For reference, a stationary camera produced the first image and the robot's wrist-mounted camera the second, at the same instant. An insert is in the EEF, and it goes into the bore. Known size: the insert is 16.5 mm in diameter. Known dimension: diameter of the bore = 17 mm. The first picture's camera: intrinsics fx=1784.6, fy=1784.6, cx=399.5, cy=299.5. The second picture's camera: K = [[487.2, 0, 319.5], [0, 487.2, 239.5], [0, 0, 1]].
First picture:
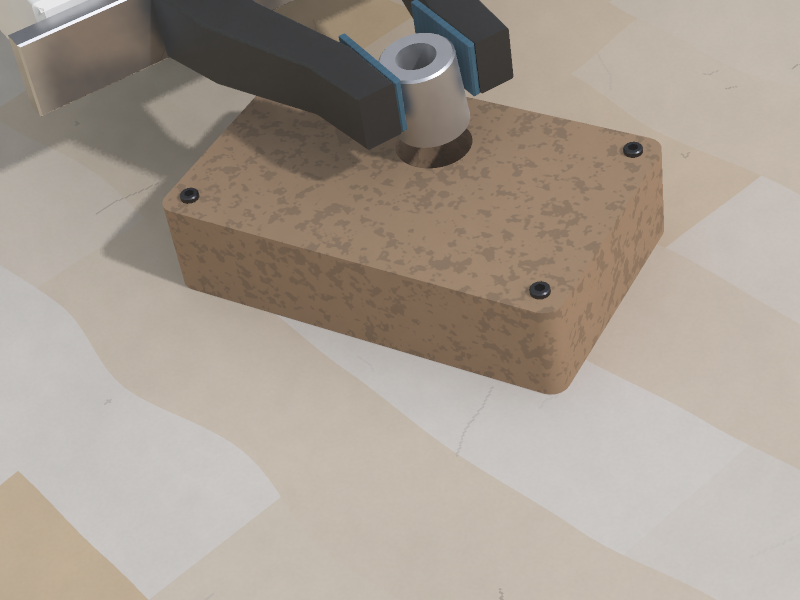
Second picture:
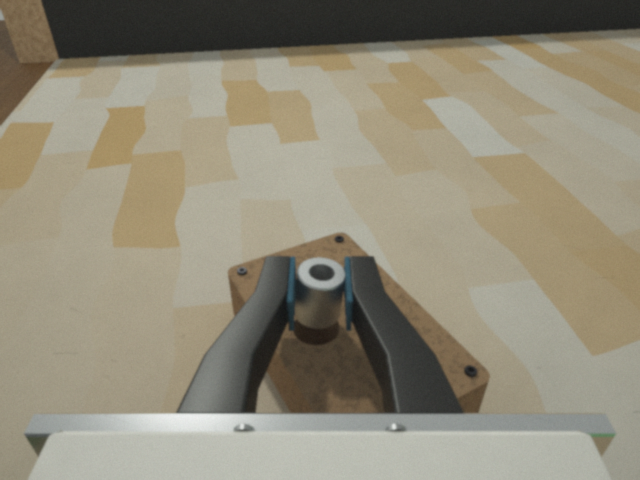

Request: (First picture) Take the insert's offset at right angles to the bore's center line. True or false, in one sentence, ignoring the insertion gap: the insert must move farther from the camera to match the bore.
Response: True, it must move farther from the camera.
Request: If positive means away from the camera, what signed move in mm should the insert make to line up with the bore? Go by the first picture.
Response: +1 mm
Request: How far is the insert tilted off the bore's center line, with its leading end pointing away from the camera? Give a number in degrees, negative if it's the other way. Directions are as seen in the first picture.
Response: 2.2
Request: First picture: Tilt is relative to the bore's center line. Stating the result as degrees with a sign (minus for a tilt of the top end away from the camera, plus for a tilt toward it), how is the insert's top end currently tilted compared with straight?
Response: +2.2°
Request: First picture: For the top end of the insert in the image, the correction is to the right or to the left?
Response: right
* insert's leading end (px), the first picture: (432, 121)
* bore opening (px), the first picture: (433, 143)
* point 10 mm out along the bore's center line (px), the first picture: (428, 107)
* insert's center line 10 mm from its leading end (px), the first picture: (423, 86)
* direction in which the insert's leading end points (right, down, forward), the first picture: [0.21, 0.68, 0.70]
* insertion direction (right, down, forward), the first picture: [0.12, 0.72, 0.68]
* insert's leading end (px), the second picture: (316, 311)
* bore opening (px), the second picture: (316, 327)
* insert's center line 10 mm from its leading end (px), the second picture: (319, 290)
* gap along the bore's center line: 7 mm
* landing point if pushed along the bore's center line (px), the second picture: (316, 324)
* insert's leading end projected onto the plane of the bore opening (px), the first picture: (436, 146)
